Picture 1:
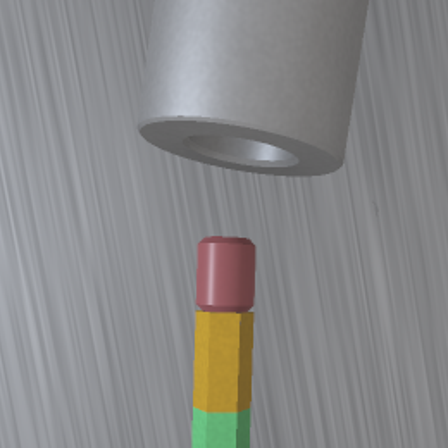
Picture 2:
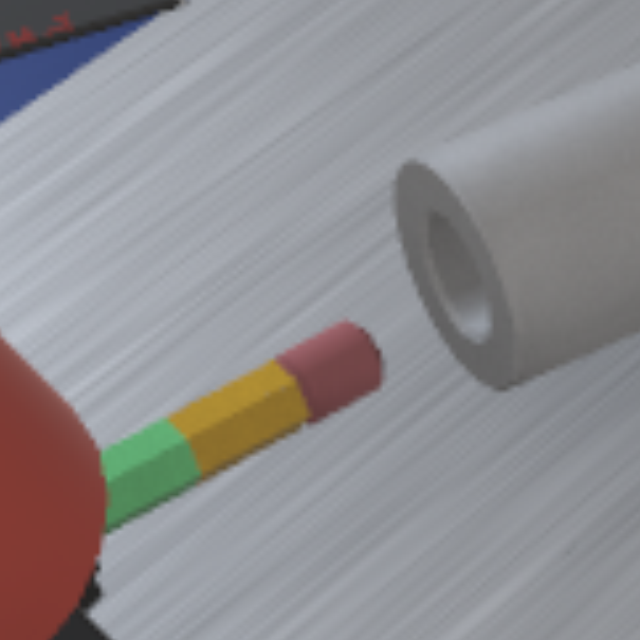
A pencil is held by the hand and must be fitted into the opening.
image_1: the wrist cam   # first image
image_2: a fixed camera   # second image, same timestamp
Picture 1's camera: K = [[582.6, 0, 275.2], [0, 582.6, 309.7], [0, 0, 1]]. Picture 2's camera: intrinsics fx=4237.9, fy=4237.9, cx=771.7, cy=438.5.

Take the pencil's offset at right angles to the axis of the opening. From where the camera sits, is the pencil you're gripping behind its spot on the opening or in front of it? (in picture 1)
Behind
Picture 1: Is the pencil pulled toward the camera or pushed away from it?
pushed
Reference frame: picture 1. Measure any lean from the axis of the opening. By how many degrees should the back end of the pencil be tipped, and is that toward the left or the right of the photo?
6.7°, toward the left.
